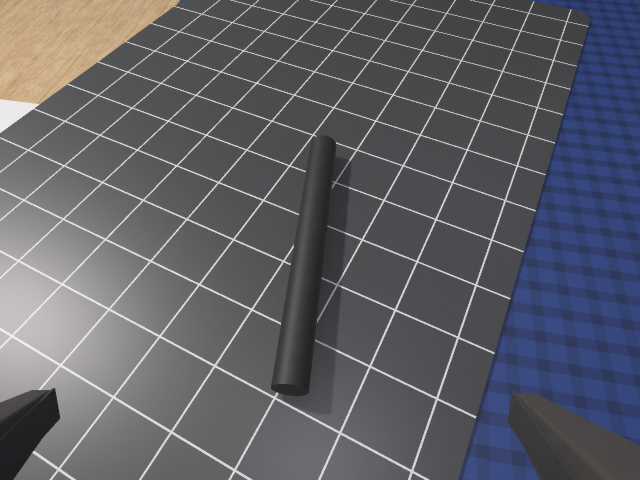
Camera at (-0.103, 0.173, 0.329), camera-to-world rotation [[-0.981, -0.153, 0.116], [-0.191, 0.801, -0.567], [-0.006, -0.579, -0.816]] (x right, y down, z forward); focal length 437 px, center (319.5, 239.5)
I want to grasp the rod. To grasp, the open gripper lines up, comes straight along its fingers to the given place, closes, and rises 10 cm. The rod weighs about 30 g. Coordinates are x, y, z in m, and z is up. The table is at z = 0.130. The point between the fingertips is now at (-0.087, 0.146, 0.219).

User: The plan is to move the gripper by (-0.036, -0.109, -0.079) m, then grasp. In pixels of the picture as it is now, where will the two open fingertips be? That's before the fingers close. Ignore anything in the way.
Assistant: (306, 246) and (517, 247)

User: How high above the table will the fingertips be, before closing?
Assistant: 0.011 m

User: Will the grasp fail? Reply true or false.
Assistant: true
